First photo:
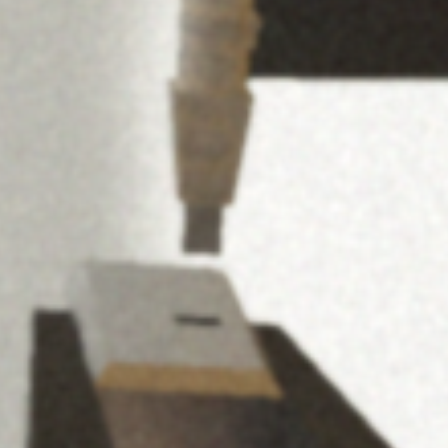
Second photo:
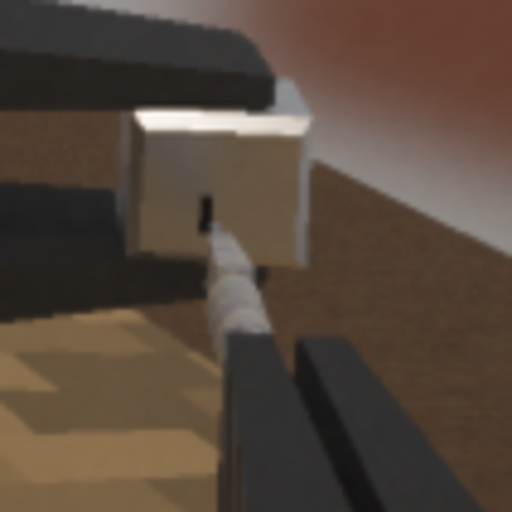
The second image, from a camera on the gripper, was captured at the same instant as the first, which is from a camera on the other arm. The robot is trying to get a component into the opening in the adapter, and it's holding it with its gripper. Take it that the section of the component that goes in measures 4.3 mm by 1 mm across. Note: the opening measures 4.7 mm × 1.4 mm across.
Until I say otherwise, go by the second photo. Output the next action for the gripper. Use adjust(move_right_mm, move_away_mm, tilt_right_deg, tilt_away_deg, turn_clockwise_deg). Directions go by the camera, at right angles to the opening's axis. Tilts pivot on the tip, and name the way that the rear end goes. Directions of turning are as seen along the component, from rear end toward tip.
adjust(0.0, 0.0, 0, 0, 0)
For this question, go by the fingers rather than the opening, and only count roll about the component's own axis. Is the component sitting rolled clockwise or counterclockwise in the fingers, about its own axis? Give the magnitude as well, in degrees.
Hard to tell from this view: somewhere between 6.0 degrees clockwise and 24.0 degrees counterclockwise. A closer look or another angle would help.
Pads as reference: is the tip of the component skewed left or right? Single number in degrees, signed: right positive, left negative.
0.0
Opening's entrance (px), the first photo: (197, 320)
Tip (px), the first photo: (201, 254)
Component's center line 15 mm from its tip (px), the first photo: (209, 107)
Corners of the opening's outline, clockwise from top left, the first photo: (173, 315), (219, 318), (222, 325), (175, 323)
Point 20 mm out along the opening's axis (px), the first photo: (208, 124)
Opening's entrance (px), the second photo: (205, 215)
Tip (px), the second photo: (212, 238)
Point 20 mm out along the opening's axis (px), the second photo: (228, 291)
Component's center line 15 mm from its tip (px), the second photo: (230, 298)
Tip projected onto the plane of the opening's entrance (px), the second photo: (205, 215)
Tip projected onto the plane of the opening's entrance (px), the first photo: (197, 320)
